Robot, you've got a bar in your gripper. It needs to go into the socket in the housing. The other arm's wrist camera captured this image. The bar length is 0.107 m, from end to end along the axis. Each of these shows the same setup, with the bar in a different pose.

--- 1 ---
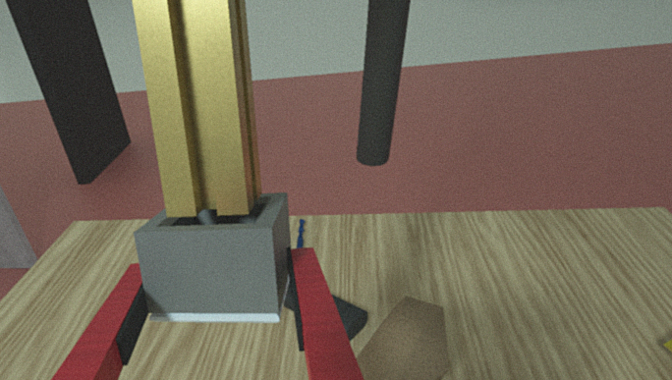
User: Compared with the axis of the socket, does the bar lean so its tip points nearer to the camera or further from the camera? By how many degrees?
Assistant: 0.0°
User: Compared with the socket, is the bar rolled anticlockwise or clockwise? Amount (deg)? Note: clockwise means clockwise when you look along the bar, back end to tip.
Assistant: 0.0°
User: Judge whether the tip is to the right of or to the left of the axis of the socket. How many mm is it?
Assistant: 0.0 mm
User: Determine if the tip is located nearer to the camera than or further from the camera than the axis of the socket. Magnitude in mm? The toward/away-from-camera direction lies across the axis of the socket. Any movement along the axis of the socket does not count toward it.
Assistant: 0.0 mm
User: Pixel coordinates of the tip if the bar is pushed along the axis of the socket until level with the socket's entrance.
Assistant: [218, 210]

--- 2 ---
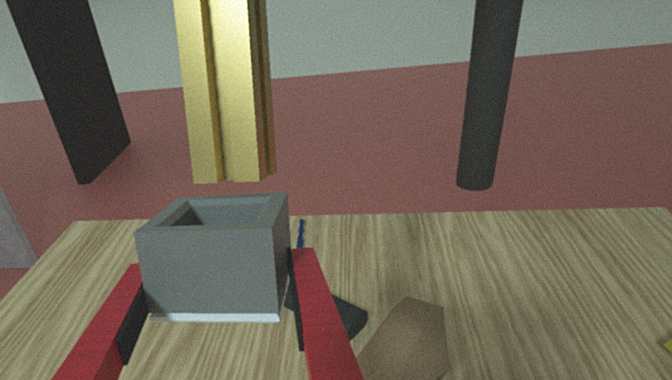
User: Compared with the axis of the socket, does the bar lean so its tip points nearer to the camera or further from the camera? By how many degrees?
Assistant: Nearer, 4.5°
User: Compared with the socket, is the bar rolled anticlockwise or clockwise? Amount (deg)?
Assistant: Clockwise, 6.4°
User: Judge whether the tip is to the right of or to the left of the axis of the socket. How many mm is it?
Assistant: Right, 6.3 mm
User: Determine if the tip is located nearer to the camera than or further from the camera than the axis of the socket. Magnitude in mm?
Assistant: Further, 23.1 mm
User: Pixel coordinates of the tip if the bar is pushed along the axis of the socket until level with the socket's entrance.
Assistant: [238, 188]

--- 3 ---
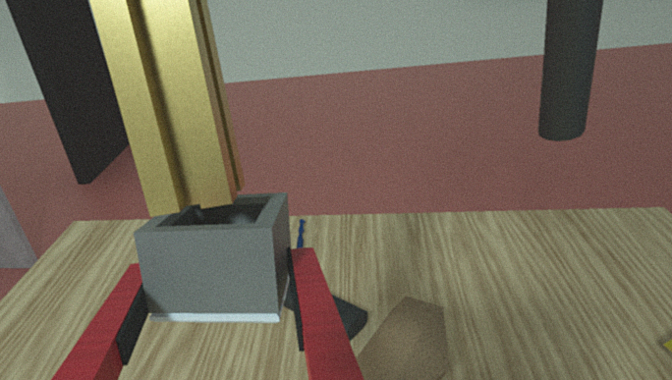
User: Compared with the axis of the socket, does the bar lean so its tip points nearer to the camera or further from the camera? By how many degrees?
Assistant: Nearer, 2.0°
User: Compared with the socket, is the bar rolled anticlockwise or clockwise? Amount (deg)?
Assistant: Anticlockwise, 2.6°
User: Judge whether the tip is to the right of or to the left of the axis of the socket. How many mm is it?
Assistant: Left, 4.0 mm
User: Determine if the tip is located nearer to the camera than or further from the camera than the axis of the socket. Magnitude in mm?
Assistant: Nearer, 1.1 mm
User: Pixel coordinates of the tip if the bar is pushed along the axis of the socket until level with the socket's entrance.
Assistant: [202, 213]
